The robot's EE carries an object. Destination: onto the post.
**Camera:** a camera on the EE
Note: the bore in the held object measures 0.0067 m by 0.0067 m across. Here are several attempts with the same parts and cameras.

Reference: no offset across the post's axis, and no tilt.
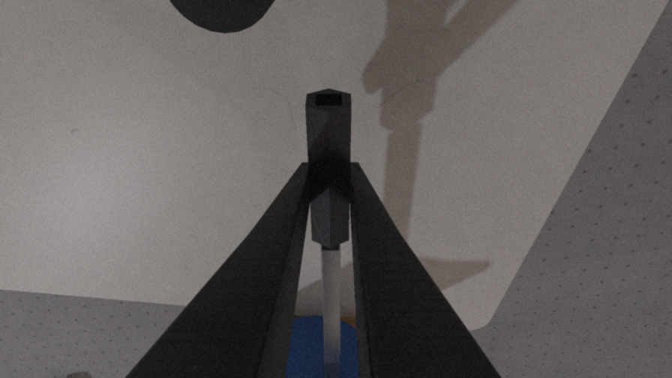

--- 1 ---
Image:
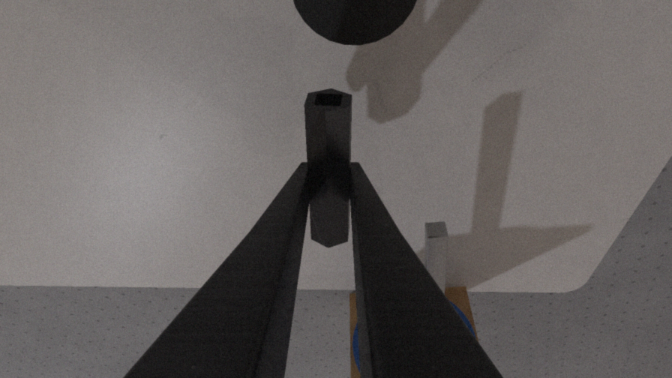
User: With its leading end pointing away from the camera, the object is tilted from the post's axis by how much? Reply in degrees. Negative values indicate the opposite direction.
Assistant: -6
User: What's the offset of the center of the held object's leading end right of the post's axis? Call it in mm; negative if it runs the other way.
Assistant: -33.1
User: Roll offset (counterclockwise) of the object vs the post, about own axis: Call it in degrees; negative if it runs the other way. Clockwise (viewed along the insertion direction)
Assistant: -5

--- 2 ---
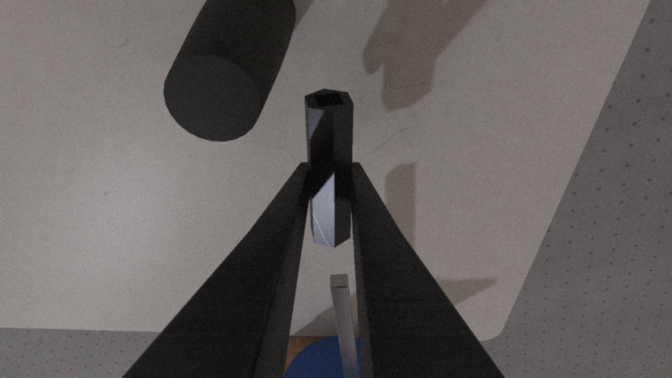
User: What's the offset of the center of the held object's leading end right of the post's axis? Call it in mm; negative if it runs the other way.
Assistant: -0.5
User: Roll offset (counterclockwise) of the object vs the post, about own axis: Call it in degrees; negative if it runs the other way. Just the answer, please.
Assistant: 12

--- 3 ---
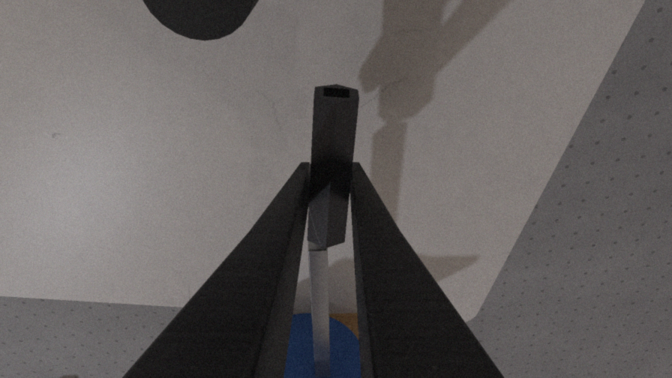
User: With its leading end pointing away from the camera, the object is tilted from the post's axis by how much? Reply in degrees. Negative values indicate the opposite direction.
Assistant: -6
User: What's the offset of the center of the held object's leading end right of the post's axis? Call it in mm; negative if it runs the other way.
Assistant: 2.7
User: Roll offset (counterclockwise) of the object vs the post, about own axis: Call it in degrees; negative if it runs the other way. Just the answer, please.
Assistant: -2

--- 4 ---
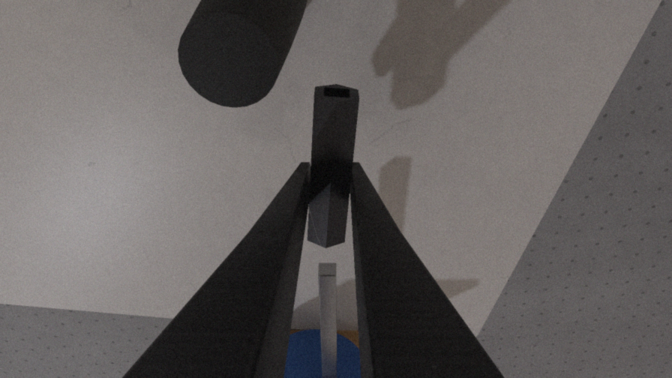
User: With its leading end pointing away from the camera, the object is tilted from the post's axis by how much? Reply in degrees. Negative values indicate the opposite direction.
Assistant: -6
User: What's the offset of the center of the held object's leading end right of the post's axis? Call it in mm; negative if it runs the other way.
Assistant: -0.2
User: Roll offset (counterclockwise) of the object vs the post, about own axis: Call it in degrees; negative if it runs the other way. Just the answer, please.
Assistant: 0

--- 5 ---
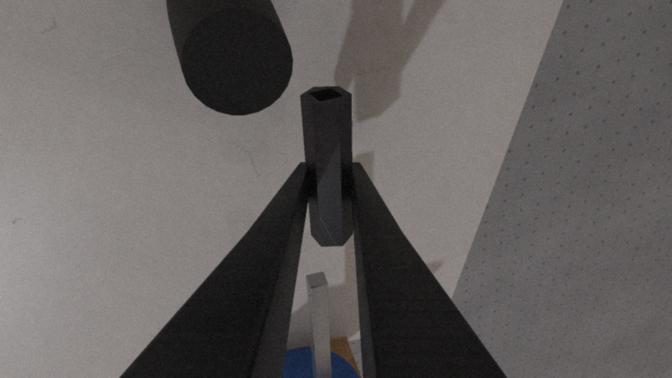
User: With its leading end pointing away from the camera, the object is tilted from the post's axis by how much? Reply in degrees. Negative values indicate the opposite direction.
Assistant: -2
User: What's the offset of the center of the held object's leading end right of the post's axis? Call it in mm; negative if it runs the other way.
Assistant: 5.5
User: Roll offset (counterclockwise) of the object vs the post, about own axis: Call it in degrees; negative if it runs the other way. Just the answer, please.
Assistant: 13

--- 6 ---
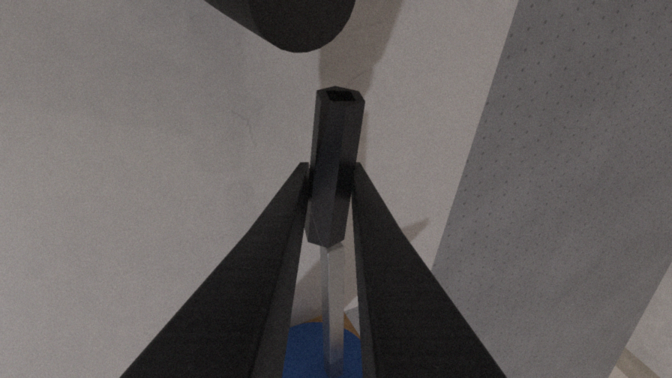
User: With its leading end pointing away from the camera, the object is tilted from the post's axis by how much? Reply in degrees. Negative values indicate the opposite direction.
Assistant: -3
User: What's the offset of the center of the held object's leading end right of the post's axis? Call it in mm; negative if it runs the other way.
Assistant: -2.5
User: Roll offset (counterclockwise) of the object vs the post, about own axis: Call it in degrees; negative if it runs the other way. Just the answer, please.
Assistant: -16

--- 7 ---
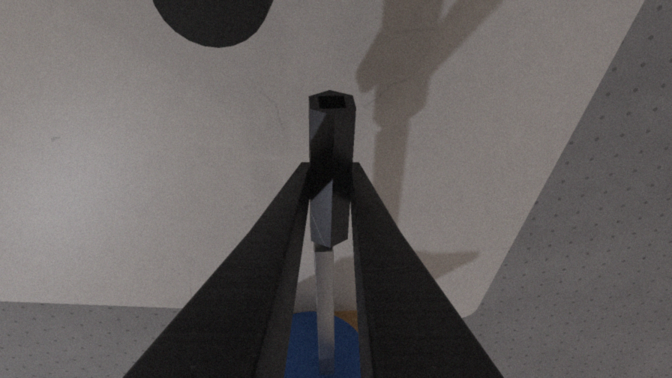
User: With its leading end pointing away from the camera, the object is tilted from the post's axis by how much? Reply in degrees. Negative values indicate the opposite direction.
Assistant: 0
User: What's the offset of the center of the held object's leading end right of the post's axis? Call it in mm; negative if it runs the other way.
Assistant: 1.7
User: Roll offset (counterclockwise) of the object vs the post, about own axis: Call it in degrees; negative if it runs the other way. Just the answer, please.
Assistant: 3
